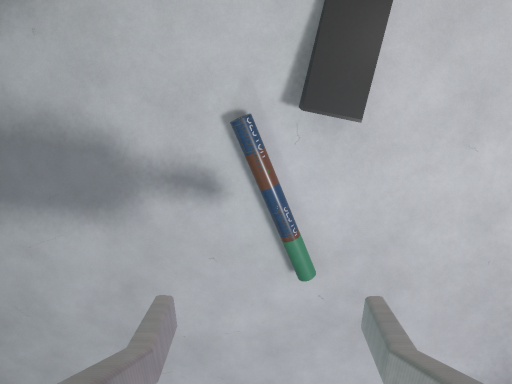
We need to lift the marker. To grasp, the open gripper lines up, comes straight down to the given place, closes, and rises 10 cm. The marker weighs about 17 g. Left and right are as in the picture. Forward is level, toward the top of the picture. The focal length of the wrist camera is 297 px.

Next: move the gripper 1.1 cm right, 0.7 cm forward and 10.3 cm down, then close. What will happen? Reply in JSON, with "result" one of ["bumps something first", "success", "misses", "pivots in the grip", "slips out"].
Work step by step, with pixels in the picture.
Open fingertips: [226, 202] and [334, 202]
Their height above the table: 1.3 cm
Way in: clear.
The fingers overlap it by 0.3 cm from their tips.
They meet a corner or a slope.
That's too steep for friction to hold.
Answer: {"result": "slips out"}

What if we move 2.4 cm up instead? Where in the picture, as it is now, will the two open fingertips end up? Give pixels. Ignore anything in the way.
[157, 361] and [384, 363]

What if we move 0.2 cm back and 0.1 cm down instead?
[176, 313] and [361, 314]

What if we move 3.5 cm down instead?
[192, 265] and [342, 265]
